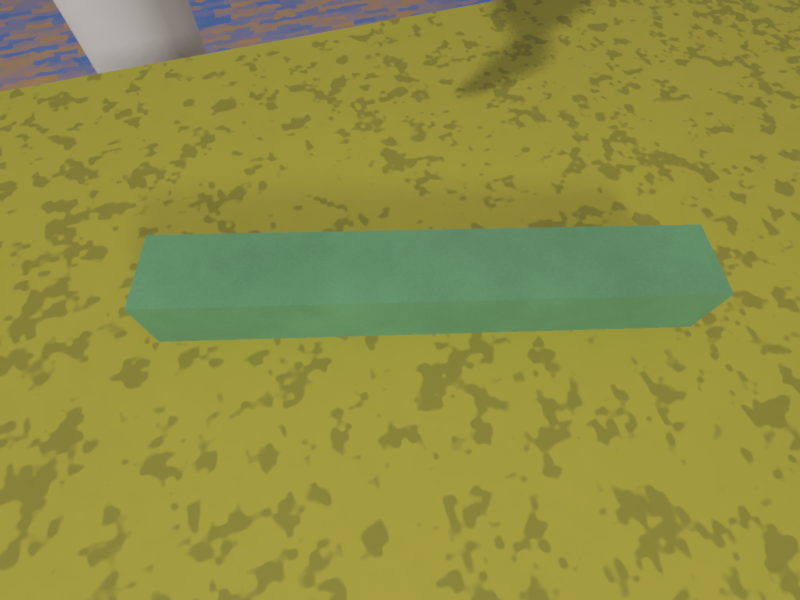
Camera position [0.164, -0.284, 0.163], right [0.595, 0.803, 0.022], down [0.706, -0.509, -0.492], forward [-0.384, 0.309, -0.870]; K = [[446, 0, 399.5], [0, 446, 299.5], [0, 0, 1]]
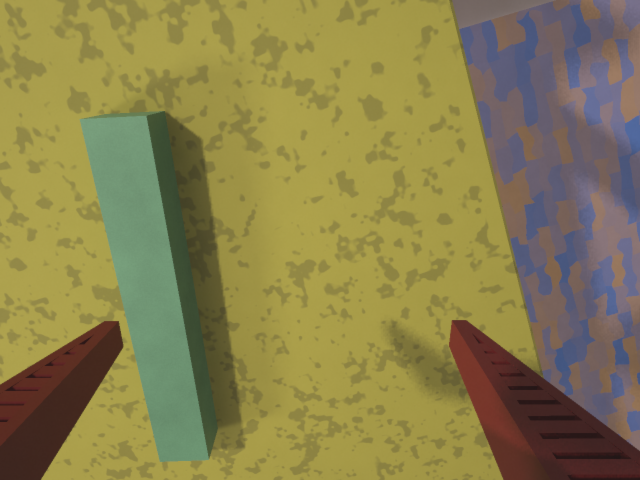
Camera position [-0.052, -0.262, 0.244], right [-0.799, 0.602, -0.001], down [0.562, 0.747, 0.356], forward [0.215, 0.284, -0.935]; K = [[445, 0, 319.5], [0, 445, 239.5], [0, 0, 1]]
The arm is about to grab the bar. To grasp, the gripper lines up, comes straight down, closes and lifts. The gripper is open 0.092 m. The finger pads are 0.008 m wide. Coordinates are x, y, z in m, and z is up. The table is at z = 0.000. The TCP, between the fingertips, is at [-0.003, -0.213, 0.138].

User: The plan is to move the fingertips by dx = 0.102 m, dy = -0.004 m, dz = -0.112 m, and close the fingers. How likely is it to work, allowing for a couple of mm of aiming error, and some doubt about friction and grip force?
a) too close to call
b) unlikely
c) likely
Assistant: a
